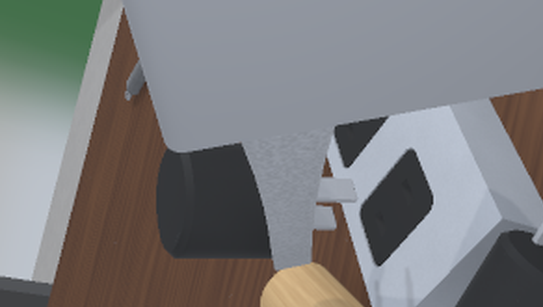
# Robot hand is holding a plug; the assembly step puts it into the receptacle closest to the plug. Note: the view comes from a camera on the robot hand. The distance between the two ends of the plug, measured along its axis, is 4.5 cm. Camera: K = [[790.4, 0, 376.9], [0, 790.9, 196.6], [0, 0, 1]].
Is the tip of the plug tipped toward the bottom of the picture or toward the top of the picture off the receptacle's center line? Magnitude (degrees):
10.7 degrees up
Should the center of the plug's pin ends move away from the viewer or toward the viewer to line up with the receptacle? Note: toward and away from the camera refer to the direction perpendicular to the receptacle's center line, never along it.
Toward
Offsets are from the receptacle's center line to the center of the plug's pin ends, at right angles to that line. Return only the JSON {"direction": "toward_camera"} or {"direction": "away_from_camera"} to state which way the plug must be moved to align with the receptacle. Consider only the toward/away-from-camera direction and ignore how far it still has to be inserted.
{"direction": "toward_camera"}
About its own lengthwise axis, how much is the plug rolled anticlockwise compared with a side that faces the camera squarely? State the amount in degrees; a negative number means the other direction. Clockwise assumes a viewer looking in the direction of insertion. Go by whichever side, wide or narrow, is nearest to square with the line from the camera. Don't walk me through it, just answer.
+34.2
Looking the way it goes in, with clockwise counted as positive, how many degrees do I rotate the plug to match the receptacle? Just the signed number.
-8.9
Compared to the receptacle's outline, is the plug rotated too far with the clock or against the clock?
with
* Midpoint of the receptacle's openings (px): (393, 207)
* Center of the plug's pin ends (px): (344, 204)
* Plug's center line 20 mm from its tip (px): (272, 201)
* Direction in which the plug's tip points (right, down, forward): [0.86, 0.04, 0.51]
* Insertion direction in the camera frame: [0.80, 0.22, 0.56]
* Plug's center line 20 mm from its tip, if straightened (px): (276, 187)
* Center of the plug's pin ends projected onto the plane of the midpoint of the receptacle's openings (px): (385, 215)
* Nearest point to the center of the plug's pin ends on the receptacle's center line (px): (352, 196)
